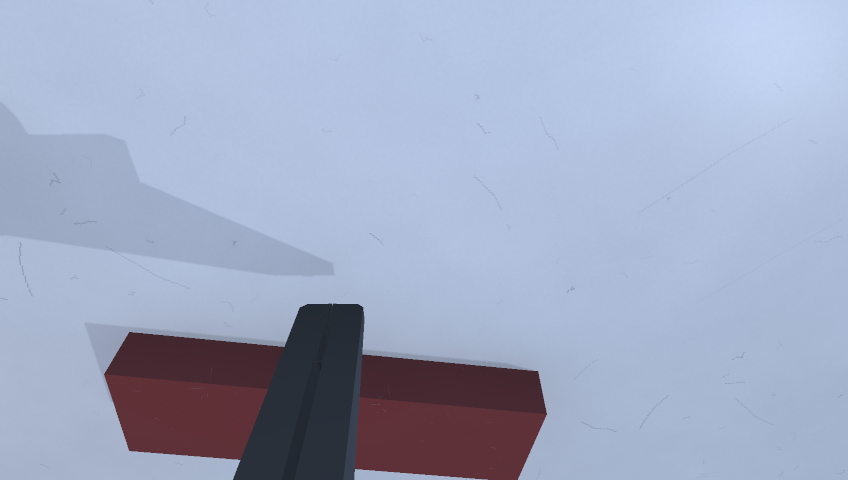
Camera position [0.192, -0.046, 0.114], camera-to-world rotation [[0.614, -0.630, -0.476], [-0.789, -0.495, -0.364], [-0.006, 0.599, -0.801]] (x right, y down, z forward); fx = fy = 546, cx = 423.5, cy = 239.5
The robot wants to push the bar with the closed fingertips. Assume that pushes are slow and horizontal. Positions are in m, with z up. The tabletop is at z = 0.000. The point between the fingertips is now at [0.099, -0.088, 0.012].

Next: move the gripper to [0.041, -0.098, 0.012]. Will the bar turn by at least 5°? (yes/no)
yes

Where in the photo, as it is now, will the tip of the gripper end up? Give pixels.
[263, 427]

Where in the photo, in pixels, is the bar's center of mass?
[333, 411]

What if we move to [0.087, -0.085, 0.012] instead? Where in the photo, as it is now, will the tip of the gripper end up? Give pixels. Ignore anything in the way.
[297, 328]

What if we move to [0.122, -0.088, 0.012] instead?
[384, 254]

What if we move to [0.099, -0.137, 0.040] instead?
[483, 475]

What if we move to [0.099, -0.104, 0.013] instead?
[382, 339]

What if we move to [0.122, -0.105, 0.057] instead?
[441, 449]
